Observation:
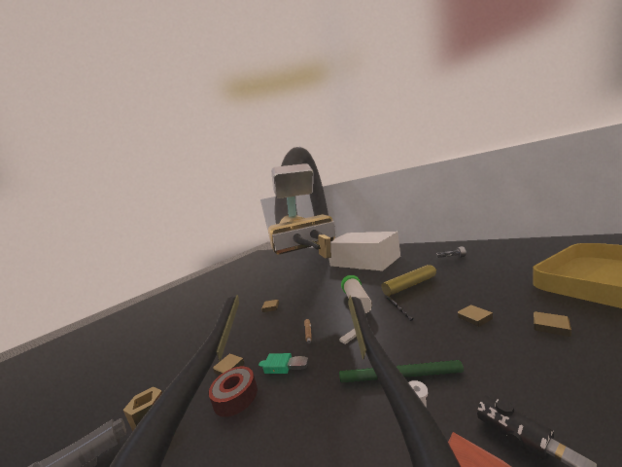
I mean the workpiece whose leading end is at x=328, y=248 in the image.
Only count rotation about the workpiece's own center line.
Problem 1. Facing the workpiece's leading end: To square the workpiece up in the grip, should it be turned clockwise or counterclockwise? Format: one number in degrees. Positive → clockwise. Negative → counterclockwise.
-7
